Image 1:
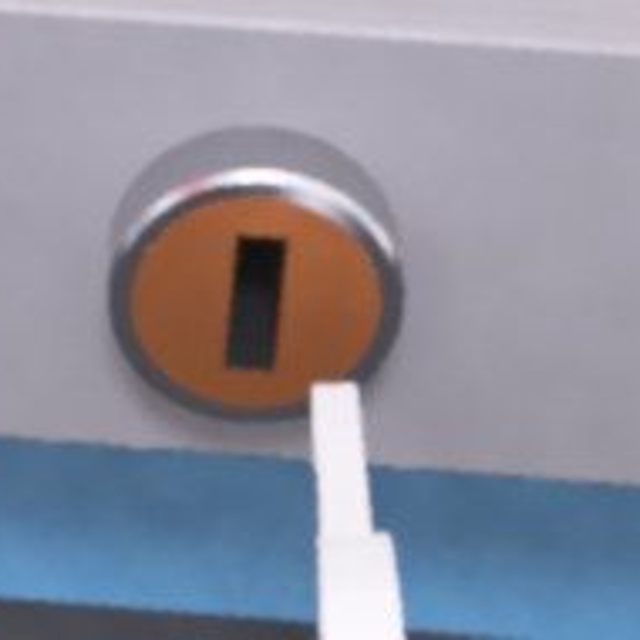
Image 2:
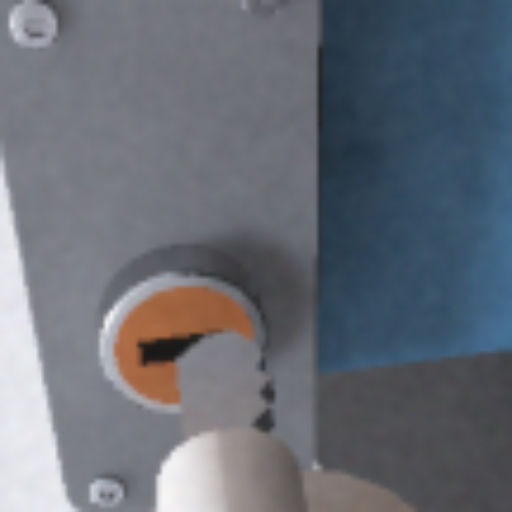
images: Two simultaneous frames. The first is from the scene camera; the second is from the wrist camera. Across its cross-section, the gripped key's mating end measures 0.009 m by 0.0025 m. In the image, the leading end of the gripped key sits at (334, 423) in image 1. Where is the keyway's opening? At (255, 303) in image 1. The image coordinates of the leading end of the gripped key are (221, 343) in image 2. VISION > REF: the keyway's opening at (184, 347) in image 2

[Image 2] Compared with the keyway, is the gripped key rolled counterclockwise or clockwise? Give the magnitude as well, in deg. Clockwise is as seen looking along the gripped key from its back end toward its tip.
counterclockwise, 8 degrees
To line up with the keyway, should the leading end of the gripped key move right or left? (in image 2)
left
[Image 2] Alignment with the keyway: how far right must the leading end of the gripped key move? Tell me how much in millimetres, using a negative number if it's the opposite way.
-3.7
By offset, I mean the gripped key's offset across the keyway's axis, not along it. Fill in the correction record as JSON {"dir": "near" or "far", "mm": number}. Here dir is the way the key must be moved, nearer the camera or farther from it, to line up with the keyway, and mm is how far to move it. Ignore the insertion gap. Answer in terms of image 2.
{"dir": "far", "mm": 4.3}
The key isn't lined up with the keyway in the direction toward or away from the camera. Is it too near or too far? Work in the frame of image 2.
Too near
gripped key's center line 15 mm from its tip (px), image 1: (347, 573)
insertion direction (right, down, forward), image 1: [0.07, -0.42, 0.91]
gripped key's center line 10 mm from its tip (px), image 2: (230, 403)
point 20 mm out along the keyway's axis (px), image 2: (206, 464)
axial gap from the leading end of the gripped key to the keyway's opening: 7.2 mm
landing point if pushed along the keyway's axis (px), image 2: (212, 305)
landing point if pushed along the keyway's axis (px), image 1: (328, 354)
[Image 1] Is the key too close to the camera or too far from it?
Too far
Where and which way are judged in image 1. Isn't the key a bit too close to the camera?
No
